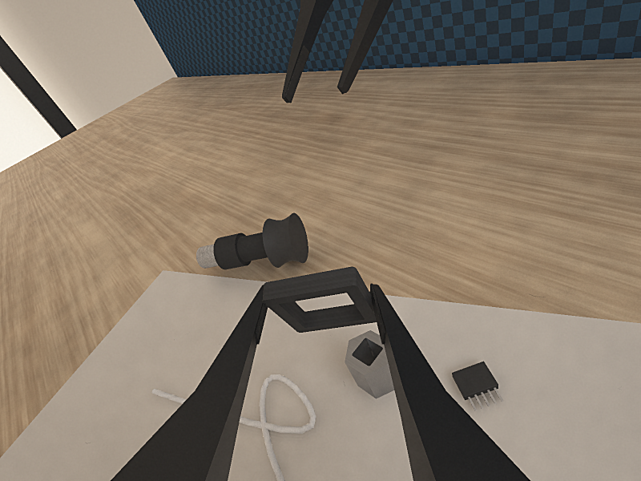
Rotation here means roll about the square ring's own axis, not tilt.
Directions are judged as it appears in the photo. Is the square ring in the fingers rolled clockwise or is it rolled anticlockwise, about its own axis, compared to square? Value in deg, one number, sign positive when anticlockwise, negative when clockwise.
+20
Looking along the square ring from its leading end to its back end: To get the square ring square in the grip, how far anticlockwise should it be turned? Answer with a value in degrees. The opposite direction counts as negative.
+20
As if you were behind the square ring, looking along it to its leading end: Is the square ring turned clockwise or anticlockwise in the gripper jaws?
anticlockwise
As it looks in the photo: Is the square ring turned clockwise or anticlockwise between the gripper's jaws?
anticlockwise
